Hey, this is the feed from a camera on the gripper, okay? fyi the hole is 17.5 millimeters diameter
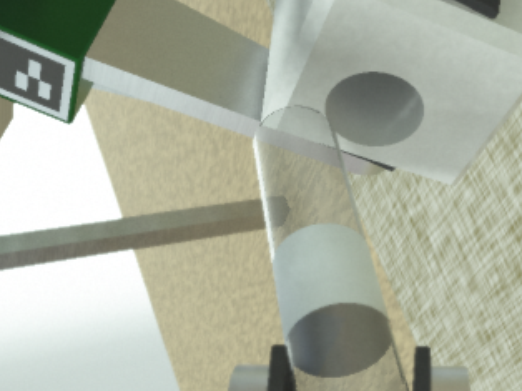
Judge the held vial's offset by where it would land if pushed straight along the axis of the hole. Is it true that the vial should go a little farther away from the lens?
No
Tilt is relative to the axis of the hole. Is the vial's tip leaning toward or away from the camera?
It's leaning away from the camera.
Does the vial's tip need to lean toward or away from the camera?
It needs to lean toward the camera.
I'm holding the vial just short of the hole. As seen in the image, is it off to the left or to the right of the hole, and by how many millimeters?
To the left, 13.5 mm
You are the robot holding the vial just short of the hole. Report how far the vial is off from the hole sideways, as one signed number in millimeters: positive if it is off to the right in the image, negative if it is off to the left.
-13.5 mm
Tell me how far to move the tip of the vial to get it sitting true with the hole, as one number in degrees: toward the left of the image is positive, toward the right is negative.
-10.8°
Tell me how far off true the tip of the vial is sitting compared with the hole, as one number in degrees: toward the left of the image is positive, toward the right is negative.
10.8°
